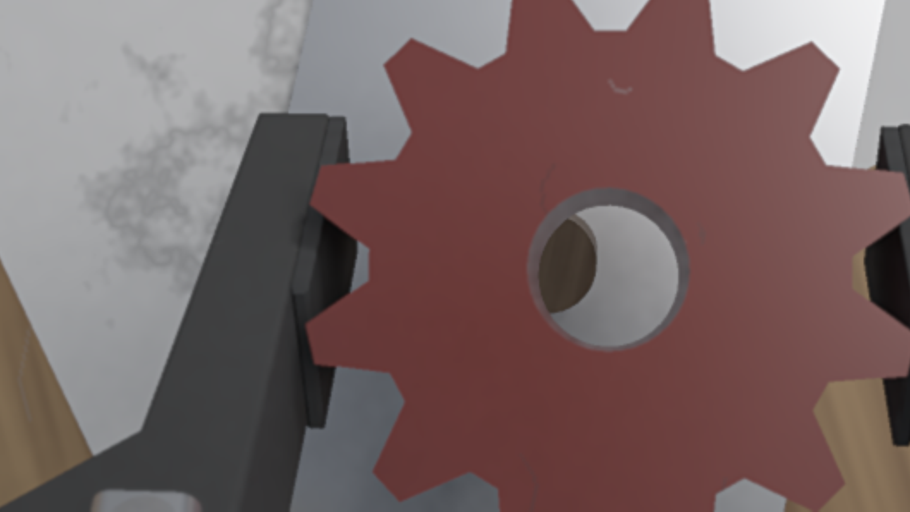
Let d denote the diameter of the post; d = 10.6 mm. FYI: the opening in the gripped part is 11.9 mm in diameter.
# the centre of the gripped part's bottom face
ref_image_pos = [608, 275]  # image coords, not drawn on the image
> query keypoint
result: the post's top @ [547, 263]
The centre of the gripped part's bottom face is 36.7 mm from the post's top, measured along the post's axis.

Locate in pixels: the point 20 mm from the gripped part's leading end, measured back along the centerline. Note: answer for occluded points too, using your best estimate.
[608, 269]

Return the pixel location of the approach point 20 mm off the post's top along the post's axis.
[540, 272]

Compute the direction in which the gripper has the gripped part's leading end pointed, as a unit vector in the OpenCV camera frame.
[0.06, 0.15, 0.99]

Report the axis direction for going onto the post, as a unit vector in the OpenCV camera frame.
[0.06, 0.08, 0.99]

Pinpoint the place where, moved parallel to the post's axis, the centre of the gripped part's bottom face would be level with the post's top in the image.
[606, 259]

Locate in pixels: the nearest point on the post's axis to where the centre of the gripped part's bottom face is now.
[534, 280]

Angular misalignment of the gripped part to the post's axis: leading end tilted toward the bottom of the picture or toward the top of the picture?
down

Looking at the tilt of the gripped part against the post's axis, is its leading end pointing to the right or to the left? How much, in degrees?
0°

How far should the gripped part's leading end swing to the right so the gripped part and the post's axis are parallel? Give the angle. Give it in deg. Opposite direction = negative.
0

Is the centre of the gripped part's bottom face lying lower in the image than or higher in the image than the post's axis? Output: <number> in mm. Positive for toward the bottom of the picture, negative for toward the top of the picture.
-0.5
